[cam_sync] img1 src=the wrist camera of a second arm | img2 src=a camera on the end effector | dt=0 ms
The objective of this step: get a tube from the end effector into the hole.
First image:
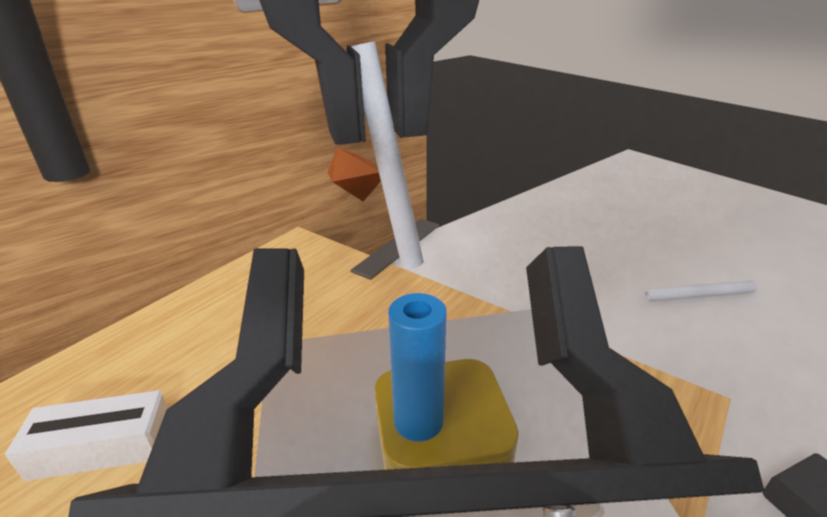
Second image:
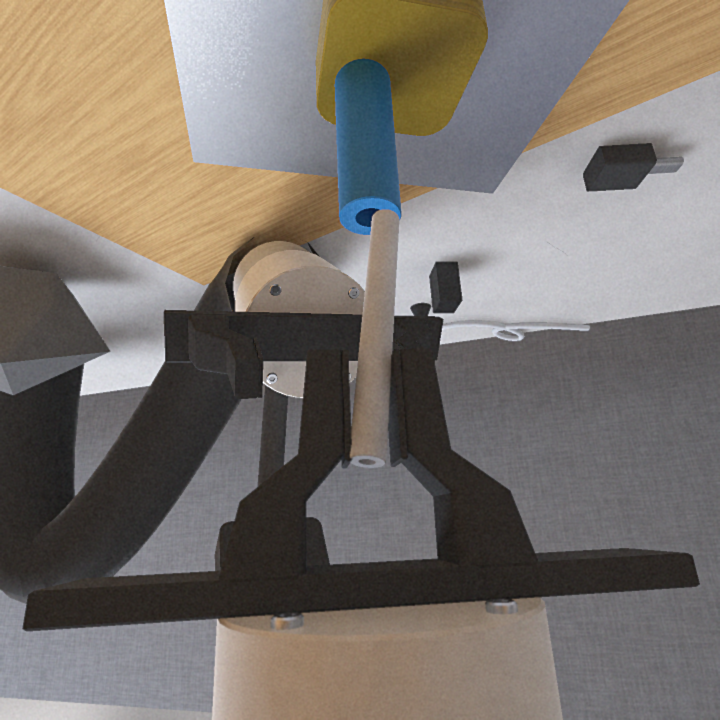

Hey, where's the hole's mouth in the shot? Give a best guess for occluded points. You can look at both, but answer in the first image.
[417, 309]

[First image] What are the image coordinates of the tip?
[412, 263]

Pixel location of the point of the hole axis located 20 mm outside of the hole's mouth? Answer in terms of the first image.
[416, 258]

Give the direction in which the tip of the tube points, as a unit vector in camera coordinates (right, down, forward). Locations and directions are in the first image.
[0.21, 0.90, 0.39]

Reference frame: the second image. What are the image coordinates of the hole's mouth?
[370, 217]

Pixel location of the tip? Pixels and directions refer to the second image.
[385, 220]

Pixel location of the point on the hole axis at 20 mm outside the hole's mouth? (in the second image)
[373, 274]

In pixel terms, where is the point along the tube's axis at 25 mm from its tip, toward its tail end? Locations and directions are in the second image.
[380, 289]

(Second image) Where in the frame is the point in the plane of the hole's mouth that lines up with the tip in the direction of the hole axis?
[383, 190]

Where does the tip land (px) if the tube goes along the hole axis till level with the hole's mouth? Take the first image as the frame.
[413, 287]

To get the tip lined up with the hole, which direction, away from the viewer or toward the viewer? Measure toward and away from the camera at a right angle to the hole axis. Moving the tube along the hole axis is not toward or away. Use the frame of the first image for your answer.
Toward

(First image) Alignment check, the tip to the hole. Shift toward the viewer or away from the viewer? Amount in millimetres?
12.7 mm toward

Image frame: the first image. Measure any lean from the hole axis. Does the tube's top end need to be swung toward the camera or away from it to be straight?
The top end needs to be swung toward the camera.

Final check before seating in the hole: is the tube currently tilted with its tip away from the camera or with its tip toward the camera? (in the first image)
It is tilted with its tip 9° toward the camera.

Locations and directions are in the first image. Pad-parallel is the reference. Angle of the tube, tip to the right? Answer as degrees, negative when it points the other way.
+8

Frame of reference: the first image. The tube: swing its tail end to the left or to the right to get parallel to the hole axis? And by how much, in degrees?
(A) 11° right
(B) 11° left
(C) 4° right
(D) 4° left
A
